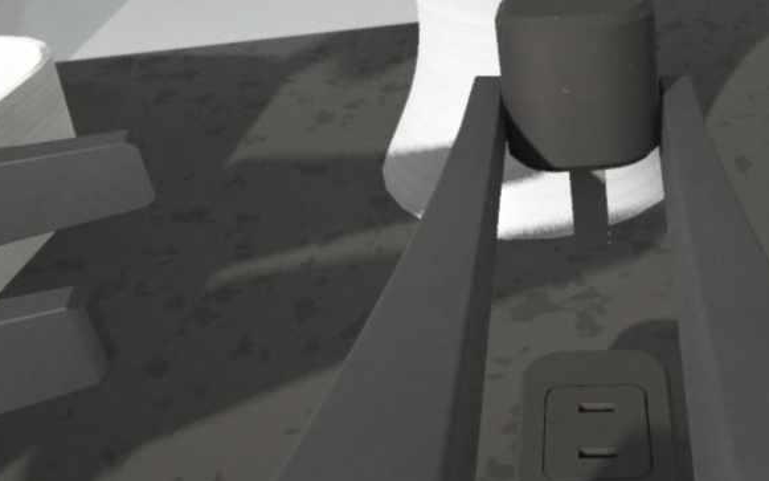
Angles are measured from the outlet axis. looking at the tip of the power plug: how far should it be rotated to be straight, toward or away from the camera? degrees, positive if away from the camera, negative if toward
+7°
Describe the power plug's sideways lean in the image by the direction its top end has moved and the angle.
Left, 3°
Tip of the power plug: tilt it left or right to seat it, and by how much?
Left by 3°
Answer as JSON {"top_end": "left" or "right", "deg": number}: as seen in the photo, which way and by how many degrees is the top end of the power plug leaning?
{"top_end": "left", "deg": 3}
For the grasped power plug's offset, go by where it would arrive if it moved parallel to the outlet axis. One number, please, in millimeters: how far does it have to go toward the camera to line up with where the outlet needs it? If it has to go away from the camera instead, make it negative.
+4.7 mm
